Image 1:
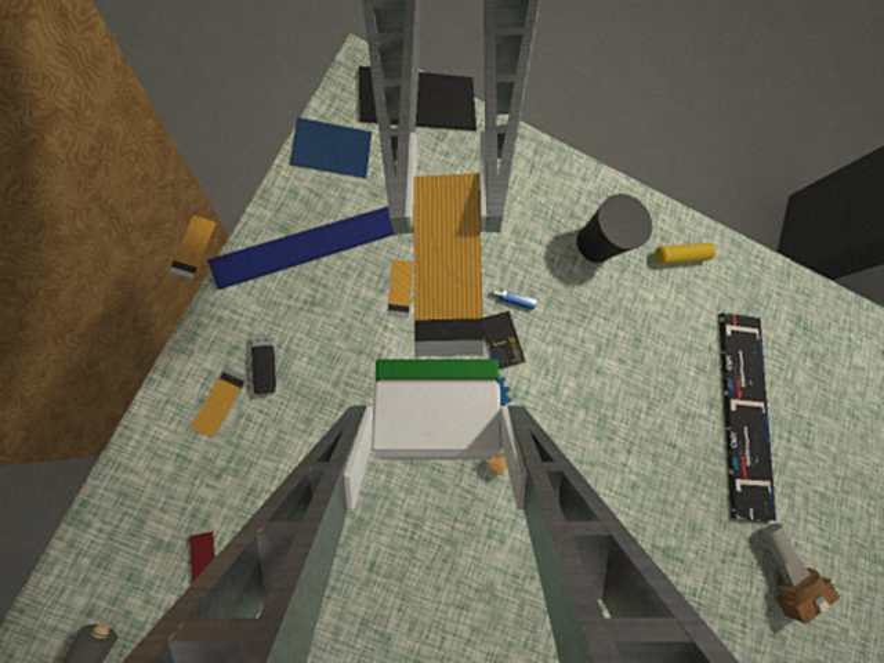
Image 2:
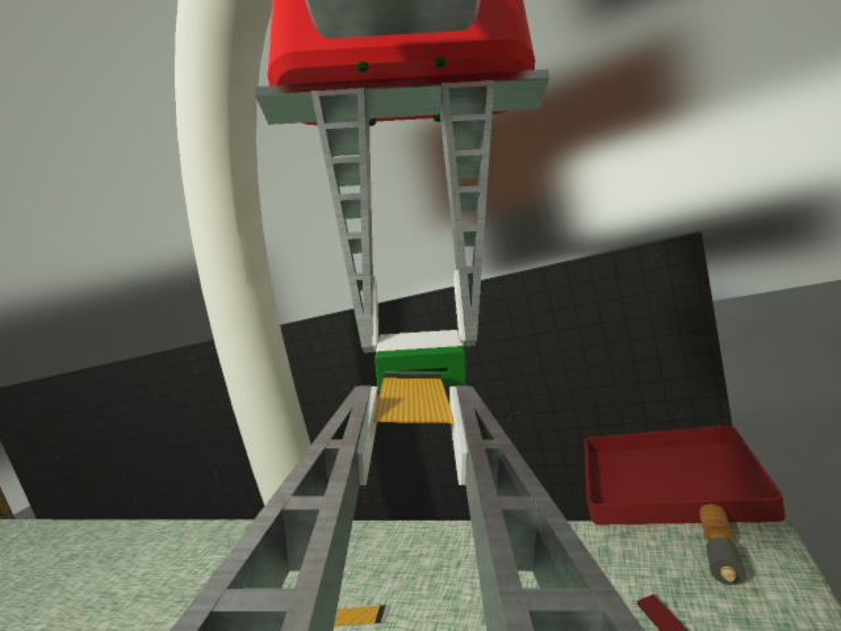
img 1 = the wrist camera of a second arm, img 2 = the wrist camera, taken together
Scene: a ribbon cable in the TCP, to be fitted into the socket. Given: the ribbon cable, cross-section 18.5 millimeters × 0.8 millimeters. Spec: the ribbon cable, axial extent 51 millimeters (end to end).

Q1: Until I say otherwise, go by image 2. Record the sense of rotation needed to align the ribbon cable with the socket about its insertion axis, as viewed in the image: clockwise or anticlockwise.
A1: anticlockwise
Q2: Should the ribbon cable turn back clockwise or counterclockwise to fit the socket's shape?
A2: counterclockwise
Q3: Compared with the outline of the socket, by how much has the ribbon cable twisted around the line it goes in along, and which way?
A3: Clockwise, 5°.
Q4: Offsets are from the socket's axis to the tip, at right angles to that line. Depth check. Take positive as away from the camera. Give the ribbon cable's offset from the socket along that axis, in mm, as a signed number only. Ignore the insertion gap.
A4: -1.1
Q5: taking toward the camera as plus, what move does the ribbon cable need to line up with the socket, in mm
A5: -1.1 mm
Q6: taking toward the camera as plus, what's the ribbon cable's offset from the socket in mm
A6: +1.1 mm
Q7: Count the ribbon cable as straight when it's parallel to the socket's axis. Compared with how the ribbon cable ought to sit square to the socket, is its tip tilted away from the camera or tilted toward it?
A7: Away from the camera
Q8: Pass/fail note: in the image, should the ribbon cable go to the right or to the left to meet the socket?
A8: To the right
